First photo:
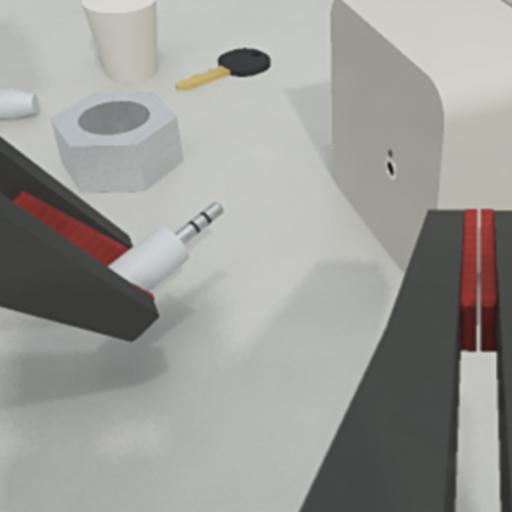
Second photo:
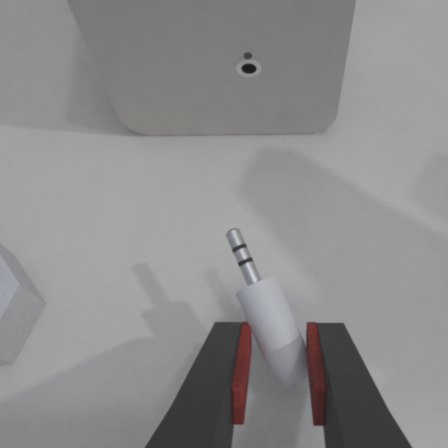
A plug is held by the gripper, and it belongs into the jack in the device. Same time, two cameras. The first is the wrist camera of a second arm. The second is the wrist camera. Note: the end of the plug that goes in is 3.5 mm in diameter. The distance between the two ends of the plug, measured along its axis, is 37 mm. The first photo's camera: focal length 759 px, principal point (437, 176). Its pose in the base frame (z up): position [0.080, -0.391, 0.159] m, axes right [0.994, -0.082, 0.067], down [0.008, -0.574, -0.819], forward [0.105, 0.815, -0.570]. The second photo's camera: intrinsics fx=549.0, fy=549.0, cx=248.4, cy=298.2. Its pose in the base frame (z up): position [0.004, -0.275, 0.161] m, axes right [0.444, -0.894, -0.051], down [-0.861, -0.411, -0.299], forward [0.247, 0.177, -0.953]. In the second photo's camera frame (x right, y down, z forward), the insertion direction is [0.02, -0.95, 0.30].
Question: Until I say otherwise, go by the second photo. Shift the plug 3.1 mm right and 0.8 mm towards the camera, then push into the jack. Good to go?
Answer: No. Tilt the plug's tail end 24.8° left and 9.6° towards the camera, pivoting on its tip. Then make that move, and slide it straight in.
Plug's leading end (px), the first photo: (219, 206)
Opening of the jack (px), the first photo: (390, 168)
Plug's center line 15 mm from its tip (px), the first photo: (170, 246)
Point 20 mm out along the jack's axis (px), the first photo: (319, 187)
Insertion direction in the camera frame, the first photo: [0.86, -0.24, 0.44]
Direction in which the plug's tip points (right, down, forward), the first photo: [0.58, -0.58, 0.57]
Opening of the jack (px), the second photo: (248, 68)
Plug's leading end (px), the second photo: (231, 230)
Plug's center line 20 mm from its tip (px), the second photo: (266, 309)
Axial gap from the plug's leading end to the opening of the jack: 44.3 mm
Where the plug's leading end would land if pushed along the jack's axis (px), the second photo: (236, 70)
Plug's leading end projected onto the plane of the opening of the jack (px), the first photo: (385, 164)
